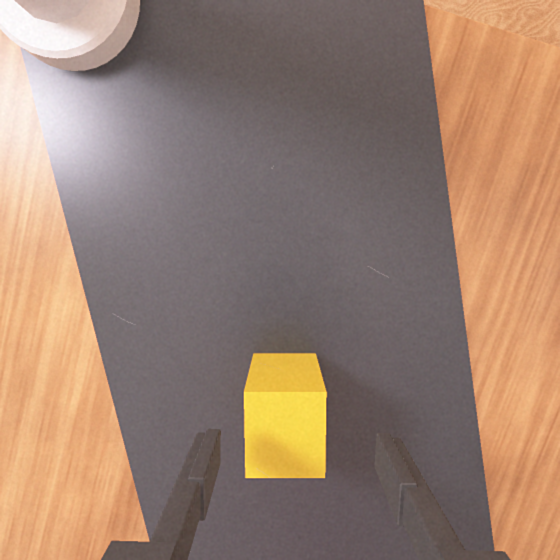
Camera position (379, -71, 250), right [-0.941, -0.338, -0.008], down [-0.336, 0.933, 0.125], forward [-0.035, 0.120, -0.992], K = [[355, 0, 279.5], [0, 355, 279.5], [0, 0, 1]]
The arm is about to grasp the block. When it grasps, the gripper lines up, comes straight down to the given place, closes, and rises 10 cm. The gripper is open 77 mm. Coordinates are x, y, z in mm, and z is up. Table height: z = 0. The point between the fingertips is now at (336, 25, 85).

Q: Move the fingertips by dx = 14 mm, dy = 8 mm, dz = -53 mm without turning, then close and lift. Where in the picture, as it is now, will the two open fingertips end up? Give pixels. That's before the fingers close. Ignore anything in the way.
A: (210, 402) and (329, 405)

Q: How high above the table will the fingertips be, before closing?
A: 32 mm

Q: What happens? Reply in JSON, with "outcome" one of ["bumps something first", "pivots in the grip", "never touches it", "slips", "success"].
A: {"outcome": "success"}
